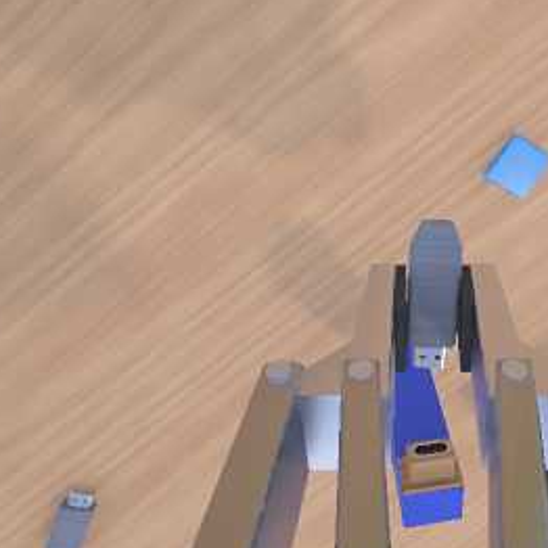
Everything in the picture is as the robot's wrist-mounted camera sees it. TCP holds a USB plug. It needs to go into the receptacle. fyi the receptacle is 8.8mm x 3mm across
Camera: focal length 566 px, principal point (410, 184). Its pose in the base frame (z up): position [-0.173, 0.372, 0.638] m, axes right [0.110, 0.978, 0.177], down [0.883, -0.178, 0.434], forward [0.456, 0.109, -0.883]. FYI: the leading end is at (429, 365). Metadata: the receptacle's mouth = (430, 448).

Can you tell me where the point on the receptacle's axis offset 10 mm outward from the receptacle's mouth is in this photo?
(431, 421)
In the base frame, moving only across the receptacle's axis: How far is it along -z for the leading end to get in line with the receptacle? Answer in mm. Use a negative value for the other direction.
-5
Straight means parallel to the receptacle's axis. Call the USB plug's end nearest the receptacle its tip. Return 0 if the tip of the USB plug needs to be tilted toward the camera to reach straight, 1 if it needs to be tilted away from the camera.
1
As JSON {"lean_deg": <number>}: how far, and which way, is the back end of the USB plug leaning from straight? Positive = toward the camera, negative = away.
{"lean_deg": -5}
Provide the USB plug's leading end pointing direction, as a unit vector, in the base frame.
[0.98, -0.16, 0.08]
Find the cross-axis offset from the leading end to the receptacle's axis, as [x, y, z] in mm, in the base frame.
[0.0, 0.0, 4.7]
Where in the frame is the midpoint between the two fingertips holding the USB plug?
(432, 296)
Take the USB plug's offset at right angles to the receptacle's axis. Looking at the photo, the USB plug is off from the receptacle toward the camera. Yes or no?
No
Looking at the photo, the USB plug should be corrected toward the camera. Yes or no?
Yes
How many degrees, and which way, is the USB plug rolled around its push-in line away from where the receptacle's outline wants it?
11° clockwise.
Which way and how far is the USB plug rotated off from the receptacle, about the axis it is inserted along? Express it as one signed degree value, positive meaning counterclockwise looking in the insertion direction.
-11°
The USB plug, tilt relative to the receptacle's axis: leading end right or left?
Left
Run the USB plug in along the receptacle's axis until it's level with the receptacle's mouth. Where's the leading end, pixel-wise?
(427, 434)
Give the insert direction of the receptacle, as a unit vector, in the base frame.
[0.99, -0.12, 0.00]
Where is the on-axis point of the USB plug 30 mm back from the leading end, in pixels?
(435, 259)
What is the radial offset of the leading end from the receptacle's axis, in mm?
5 mm
